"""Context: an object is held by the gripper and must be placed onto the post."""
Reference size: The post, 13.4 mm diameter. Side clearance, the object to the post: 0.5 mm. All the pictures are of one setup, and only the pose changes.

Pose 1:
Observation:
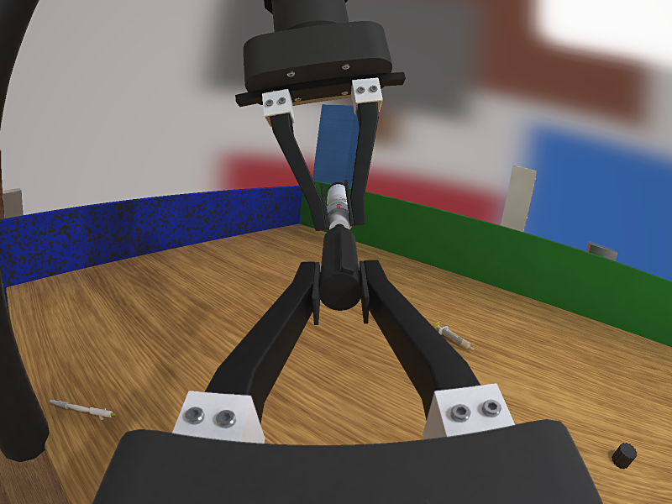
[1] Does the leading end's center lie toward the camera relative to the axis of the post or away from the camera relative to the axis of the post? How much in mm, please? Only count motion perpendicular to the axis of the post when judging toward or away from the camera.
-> 0.0 mm
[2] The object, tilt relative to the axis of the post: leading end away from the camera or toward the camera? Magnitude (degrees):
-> 0.3° toward
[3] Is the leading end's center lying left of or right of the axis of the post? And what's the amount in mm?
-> 0.2 mm left
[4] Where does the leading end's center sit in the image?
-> [339, 241]
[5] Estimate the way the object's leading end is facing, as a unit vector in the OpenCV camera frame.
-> [0.00, -0.41, 0.91]

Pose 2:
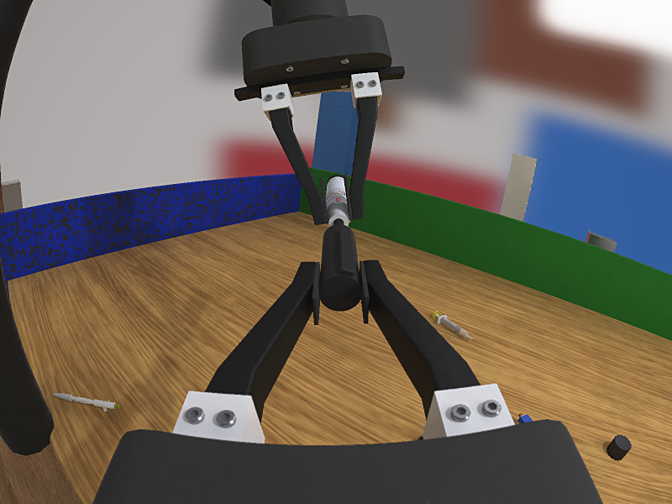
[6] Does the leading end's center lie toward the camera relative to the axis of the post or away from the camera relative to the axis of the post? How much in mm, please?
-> 0.0 mm
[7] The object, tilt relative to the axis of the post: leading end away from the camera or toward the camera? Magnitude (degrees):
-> 0.0°
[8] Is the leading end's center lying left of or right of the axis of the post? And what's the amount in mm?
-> 0.0 mm
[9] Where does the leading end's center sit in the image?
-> [339, 238]
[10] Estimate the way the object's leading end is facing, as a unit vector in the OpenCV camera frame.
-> [0.00, -0.45, 0.89]

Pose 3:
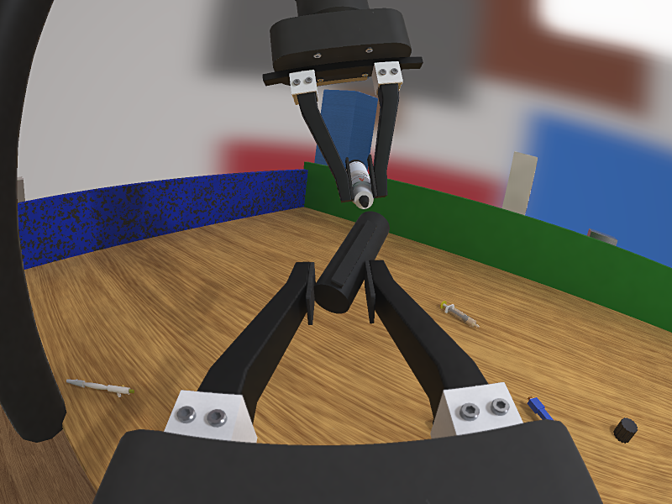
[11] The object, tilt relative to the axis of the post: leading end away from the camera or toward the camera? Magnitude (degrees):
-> 8.9° toward
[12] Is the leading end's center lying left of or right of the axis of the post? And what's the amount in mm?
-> 1.7 mm right
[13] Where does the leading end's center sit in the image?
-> [373, 224]
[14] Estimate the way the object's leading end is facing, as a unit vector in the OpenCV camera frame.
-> [0.41, -0.63, 0.66]
